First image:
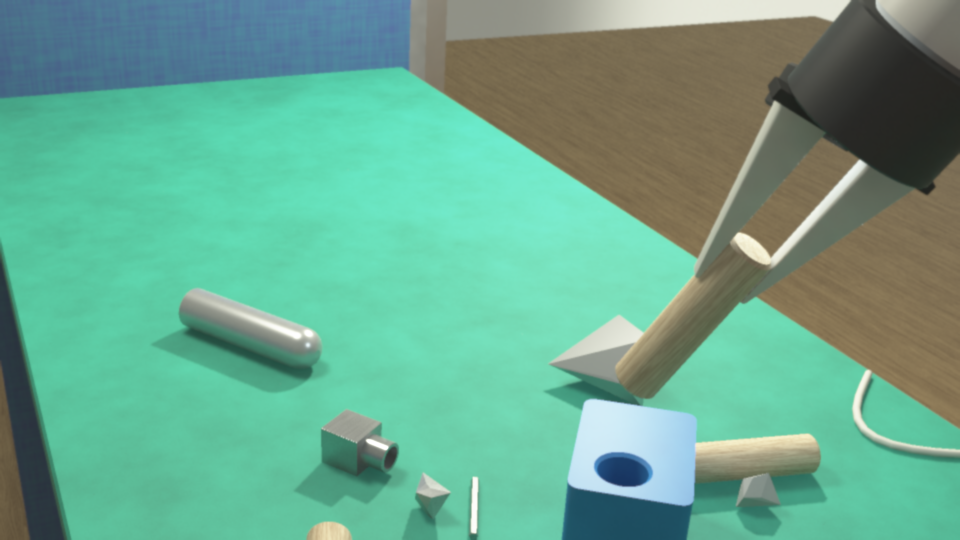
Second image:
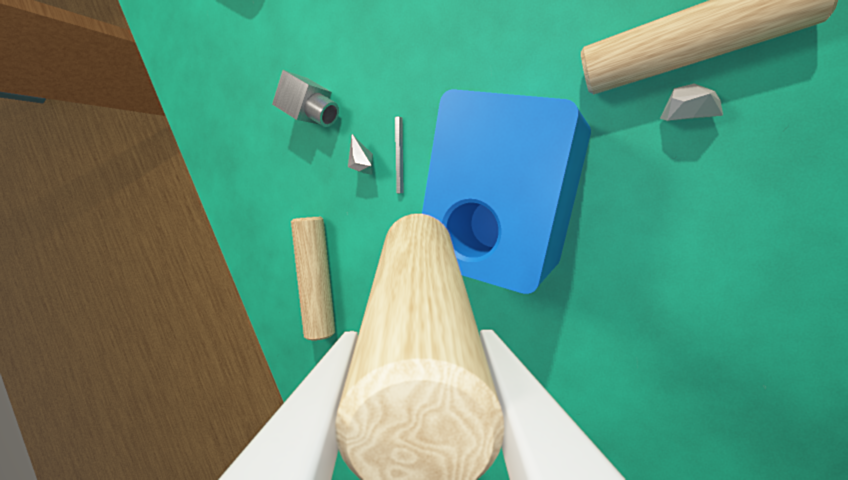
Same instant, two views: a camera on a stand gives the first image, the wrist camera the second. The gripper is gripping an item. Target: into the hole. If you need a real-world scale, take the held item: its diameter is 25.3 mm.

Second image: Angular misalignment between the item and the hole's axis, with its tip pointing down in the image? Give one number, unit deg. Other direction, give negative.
-16

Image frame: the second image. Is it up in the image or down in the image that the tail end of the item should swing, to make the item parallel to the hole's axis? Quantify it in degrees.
Up, 16°

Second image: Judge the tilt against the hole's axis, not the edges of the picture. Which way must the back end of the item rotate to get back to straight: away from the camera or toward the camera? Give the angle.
Away from the camera, 24°

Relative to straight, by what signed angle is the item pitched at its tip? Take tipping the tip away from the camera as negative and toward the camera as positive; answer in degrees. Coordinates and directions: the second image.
-24°
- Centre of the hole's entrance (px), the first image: (623, 469)
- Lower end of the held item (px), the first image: (633, 382)
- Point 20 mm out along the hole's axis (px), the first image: (627, 438)
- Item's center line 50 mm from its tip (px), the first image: (690, 317)
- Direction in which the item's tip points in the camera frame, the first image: [-0.50, 0.70, 0.50]
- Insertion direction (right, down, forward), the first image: [-0.05, 0.90, 0.43]
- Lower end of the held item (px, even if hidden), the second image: (418, 245)
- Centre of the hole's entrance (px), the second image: (470, 230)
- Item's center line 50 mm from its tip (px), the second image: (418, 300)
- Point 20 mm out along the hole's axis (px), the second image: (454, 235)
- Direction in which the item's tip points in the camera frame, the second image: [-0.02, -0.28, 0.96]
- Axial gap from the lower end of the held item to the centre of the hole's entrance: 54.8 mm
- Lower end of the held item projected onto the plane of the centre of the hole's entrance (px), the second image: (468, 230)
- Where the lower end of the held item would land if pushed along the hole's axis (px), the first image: (622, 468)

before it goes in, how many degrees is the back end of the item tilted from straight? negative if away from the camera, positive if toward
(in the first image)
+4°

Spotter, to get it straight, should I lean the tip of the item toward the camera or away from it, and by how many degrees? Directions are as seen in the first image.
Toward the camera, 4°

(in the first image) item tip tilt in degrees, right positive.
-29

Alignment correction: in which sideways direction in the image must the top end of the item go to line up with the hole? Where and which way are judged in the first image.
Left
